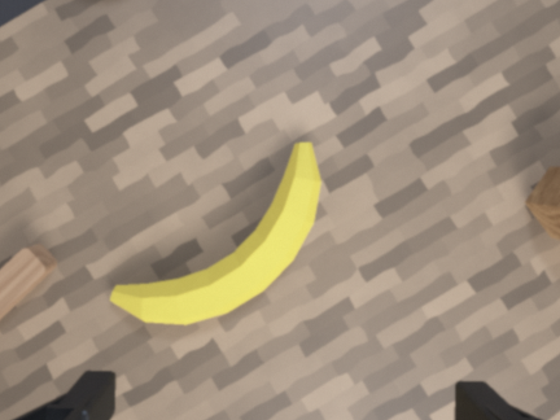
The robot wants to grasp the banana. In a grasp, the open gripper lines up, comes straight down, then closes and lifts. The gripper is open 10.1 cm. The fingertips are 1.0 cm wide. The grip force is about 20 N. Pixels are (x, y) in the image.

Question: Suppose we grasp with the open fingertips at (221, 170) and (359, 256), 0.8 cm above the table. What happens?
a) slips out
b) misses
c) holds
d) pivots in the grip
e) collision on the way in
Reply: c
